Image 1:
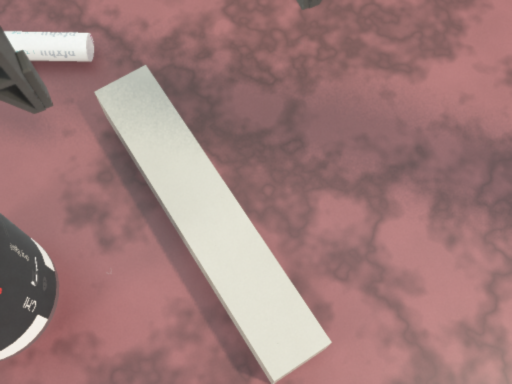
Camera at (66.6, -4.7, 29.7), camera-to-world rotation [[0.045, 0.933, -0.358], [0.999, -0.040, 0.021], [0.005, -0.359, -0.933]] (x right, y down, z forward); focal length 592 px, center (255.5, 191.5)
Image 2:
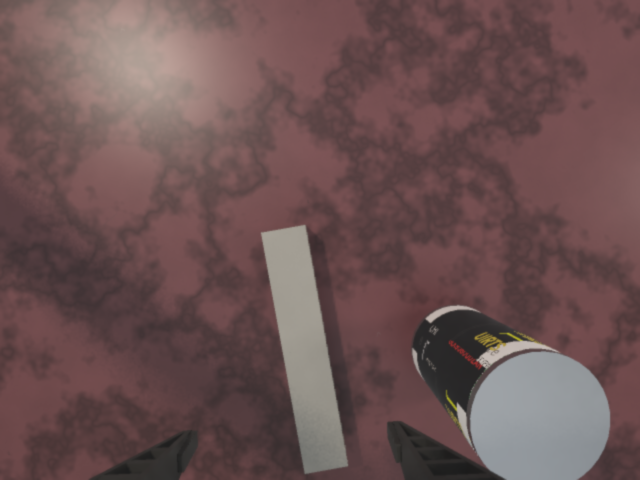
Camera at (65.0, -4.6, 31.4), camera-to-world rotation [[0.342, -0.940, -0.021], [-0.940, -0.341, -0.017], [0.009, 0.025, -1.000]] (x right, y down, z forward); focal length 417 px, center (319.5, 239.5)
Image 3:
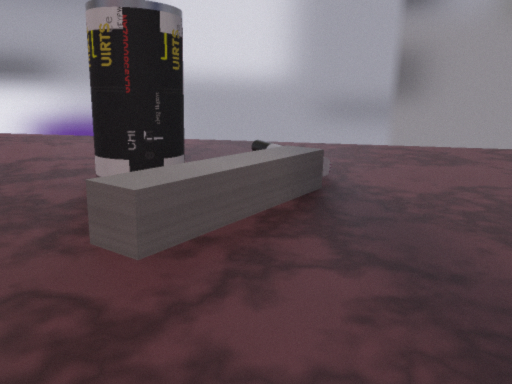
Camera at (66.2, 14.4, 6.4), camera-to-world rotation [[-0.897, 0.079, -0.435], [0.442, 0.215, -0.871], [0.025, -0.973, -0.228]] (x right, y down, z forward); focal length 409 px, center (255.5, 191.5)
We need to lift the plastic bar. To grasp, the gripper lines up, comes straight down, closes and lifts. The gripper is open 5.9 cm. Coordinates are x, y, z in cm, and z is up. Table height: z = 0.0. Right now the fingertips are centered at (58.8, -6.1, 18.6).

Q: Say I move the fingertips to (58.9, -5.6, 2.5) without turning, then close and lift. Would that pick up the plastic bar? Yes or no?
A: Yes

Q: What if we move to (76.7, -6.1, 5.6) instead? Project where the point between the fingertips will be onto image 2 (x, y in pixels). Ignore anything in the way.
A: (404, 58)

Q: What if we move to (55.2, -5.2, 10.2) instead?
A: (261, 413)

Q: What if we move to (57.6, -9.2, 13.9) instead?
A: (358, 432)

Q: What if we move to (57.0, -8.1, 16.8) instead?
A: (330, 476)
